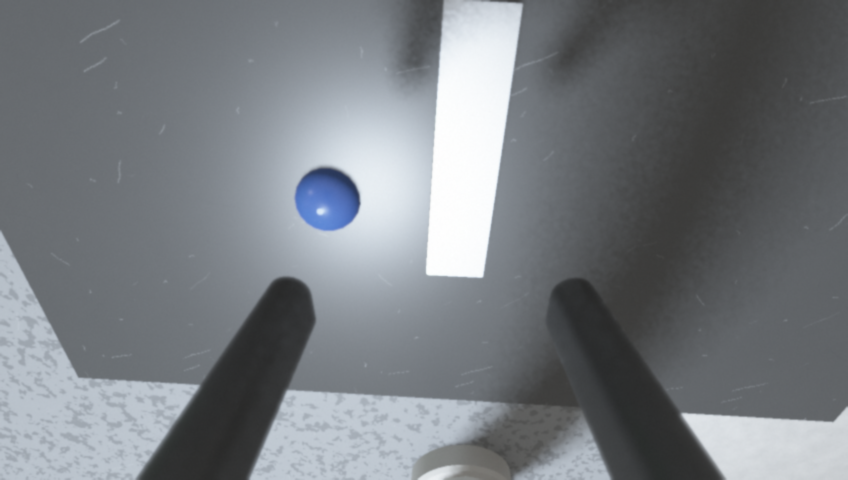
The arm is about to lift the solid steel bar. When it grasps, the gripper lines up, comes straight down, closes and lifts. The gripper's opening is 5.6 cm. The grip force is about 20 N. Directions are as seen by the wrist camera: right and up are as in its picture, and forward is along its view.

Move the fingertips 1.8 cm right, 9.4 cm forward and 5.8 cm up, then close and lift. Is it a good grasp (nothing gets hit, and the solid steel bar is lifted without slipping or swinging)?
Yes

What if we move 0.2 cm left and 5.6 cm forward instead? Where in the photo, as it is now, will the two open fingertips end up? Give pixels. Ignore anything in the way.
[352, 279] and [494, 279]

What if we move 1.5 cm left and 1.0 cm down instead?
[255, 346] and [486, 348]

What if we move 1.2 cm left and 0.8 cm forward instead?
[277, 298] and [489, 299]

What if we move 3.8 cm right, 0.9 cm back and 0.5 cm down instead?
[474, 334] and [736, 336]

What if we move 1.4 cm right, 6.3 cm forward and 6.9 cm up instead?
[393, 111] and [527, 111]

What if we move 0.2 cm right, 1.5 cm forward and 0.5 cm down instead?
[336, 314] and [535, 315]

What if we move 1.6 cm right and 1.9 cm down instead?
[379, 384] and [611, 386]
